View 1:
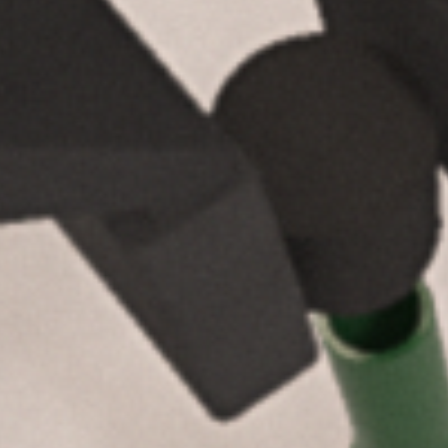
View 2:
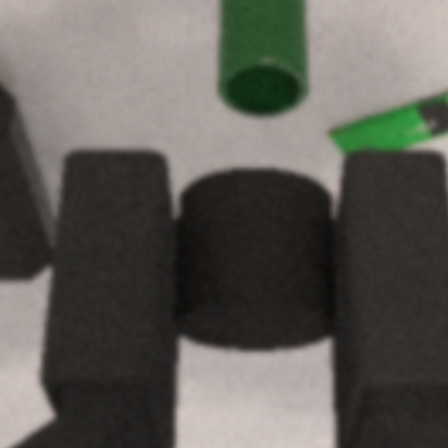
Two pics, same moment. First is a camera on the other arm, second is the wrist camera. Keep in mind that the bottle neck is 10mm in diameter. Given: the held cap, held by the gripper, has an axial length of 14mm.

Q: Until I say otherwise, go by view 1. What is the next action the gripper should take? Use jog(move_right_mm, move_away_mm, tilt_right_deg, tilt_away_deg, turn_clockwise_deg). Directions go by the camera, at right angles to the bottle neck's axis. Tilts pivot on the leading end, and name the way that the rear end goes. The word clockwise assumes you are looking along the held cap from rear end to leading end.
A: jog(0.8, 0.3, -3, 8, 0)
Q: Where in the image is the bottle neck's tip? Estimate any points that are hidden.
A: (374, 311)
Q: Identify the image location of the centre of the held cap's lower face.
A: (338, 222)
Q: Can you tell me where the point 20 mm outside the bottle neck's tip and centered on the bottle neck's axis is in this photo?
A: (334, 169)
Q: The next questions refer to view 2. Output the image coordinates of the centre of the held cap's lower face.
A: (255, 200)
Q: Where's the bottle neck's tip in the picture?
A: (263, 90)
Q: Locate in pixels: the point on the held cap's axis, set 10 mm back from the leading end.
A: (255, 294)
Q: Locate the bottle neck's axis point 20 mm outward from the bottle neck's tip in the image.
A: (264, 252)
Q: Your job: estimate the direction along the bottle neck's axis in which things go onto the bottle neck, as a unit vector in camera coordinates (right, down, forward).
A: [0.00, -0.87, 0.49]
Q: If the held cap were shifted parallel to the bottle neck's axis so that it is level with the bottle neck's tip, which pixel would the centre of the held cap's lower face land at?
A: (255, 90)
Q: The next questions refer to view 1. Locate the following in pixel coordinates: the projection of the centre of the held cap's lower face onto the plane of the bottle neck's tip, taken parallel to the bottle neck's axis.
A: (366, 316)
